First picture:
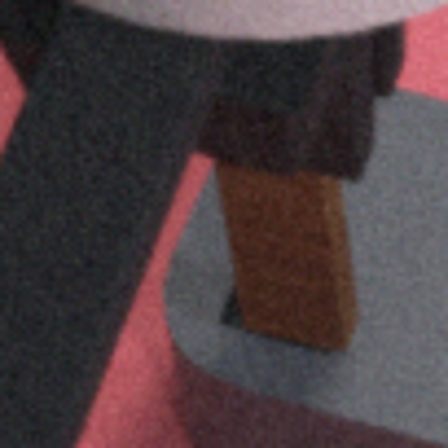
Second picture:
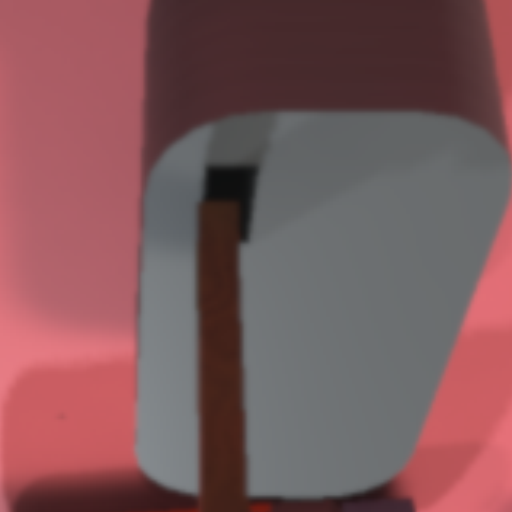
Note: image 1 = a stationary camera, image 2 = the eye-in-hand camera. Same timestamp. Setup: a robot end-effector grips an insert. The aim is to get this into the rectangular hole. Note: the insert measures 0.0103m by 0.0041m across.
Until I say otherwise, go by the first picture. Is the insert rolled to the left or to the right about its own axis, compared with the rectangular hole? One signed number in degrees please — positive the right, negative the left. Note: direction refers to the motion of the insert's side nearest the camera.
3
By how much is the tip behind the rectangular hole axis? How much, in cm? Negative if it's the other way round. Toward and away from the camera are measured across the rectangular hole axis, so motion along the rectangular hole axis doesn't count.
-0.2
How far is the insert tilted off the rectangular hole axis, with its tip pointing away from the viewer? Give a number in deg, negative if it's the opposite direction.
0
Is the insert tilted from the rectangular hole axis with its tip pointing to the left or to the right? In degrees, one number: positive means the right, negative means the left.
0
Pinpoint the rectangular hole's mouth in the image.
[283, 316]
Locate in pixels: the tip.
[301, 322]
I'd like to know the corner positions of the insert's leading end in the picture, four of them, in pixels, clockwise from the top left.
[257, 292], [359, 317], [346, 352], [243, 328]
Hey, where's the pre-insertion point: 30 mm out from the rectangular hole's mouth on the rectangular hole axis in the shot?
[253, 143]
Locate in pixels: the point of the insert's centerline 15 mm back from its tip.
[288, 238]
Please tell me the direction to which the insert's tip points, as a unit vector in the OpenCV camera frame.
[-0.03, 0.47, 0.88]
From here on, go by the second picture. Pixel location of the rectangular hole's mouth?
[227, 205]
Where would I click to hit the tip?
[215, 236]
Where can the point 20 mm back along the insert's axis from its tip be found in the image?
[220, 395]
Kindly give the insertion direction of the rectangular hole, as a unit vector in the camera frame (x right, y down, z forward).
[0.03, -0.88, 0.47]
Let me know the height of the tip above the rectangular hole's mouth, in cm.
0.2
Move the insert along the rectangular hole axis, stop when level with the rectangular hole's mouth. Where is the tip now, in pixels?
[215, 222]
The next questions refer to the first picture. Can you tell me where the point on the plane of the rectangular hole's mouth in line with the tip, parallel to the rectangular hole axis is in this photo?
[303, 332]
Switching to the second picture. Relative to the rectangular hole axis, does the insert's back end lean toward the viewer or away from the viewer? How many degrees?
0 degrees
